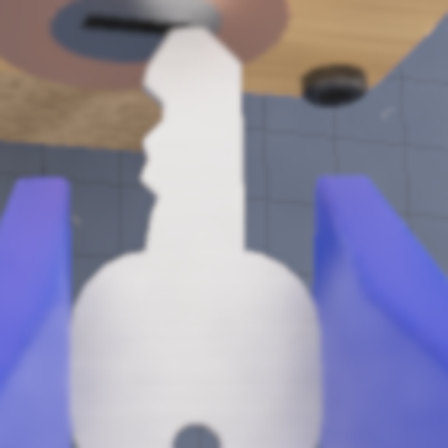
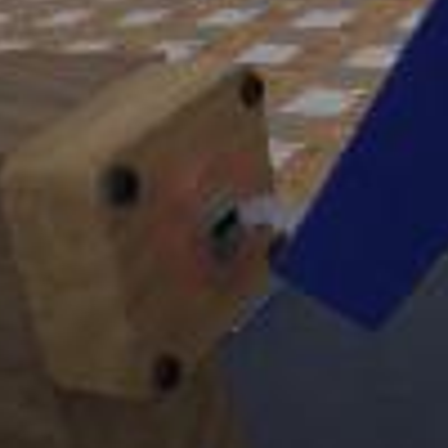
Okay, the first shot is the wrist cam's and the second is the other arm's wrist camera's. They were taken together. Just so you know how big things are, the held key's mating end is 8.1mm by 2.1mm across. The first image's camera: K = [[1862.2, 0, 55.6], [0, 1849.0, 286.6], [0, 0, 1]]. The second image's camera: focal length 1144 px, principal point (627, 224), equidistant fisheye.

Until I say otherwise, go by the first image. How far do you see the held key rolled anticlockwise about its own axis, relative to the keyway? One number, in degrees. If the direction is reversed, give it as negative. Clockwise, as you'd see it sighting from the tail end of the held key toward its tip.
15
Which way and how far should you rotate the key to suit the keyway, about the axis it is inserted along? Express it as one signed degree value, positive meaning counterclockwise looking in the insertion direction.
-15°
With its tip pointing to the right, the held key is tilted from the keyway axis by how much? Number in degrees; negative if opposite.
2
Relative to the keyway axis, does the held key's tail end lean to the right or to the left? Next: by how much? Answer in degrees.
2 deg left
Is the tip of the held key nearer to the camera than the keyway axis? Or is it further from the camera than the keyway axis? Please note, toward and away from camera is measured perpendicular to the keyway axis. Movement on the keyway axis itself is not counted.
Further
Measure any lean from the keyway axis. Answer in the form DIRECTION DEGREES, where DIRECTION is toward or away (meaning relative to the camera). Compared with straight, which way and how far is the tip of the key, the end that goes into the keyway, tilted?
toward 8
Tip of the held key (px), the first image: (188, 33)
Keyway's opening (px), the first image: (135, 25)
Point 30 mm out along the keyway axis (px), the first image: (150, 377)
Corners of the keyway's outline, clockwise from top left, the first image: (87, 13), (191, 22), (181, 37), (79, 28)
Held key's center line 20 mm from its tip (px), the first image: (192, 271)
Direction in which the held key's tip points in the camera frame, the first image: [0.00, -0.98, 0.18]
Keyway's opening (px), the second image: (225, 223)
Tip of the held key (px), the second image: (239, 211)
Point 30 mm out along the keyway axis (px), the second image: (383, 235)
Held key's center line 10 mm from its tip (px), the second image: (290, 222)
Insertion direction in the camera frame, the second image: [-0.98, -0.07, 0.18]
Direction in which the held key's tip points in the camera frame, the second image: [-0.98, -0.18, 0.10]
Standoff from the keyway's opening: 0.3 mm
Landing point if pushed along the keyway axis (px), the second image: (237, 211)
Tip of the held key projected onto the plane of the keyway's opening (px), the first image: (188, 29)
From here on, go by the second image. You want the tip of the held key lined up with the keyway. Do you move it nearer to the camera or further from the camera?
Nearer
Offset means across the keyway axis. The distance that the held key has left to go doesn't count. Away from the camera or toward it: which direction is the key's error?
Away from the camera.
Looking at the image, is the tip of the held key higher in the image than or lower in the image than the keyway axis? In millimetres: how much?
2.2 mm higher
